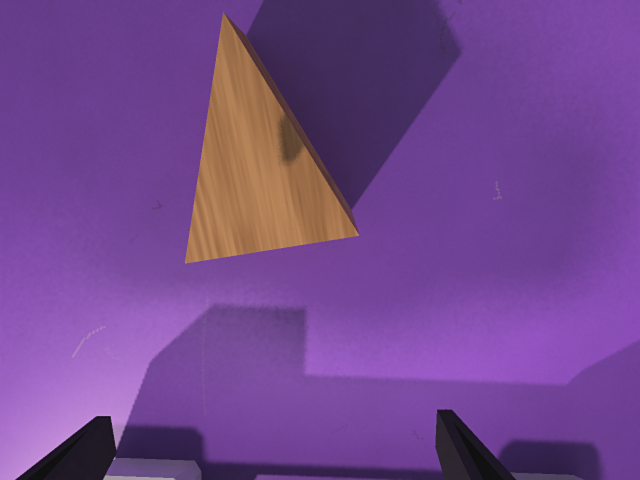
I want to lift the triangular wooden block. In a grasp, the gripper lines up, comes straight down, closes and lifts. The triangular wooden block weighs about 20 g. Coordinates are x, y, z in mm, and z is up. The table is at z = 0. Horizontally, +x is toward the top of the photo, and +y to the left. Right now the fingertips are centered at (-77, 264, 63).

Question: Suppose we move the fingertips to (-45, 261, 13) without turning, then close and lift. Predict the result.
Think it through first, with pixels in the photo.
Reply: Open fingertips: (192, 209) and (410, 204)
Their height above the table: 13 mm
Way in: clear.
The fingers overlap it by 17 mm from their tips.
Width at the pads: 39 mm
Once gripped, the pads press on it head-on.
Weight: about 20 g
Center of mass: (264, 169), 12 mm horizontally from the middle of where it's gripped
The pads can hold that.
Answer: It's held firmly, and lifts cleanly.

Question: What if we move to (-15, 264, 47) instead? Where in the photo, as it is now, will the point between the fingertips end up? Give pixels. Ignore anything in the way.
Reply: (274, 80)

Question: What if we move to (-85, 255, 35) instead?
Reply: (323, 383)
